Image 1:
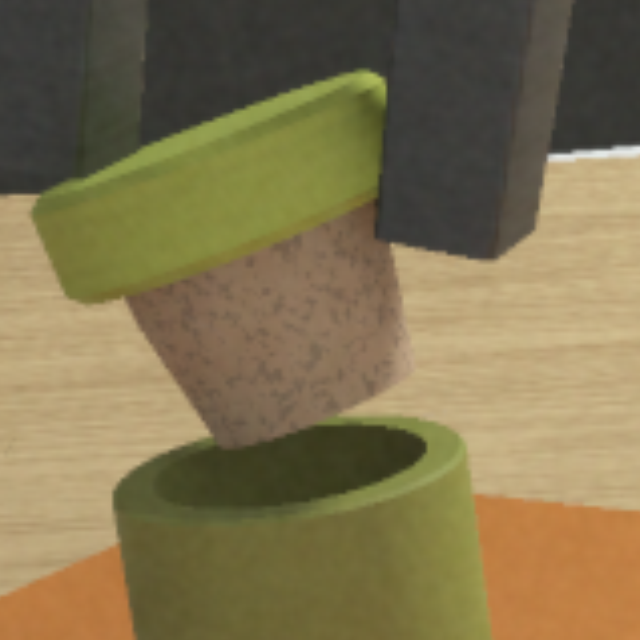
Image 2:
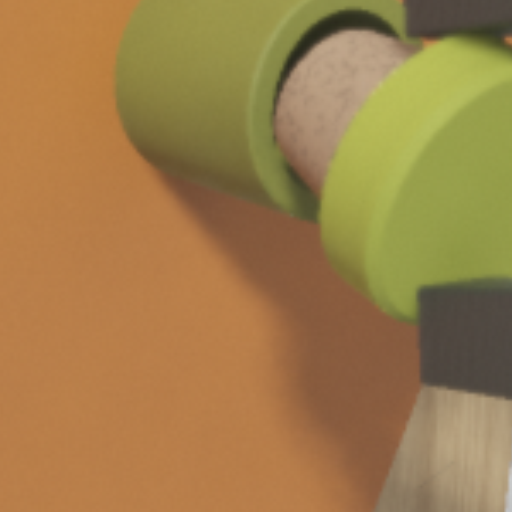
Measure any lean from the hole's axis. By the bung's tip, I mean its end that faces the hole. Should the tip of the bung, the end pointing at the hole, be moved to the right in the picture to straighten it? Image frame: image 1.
No
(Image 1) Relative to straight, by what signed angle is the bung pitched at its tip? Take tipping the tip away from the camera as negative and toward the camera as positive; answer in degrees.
+6.6°
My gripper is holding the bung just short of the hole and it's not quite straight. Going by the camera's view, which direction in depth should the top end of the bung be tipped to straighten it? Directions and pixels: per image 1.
Toward the camera
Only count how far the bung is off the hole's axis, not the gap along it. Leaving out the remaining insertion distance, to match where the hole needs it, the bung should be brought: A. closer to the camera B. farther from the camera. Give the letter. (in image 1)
A
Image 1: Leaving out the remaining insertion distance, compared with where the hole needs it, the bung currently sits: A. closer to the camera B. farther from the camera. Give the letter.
B
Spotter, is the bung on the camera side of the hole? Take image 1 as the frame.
No
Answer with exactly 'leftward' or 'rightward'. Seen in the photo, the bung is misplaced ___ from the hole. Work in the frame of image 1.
rightward
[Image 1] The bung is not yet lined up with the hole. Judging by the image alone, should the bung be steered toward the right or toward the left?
Toward the left
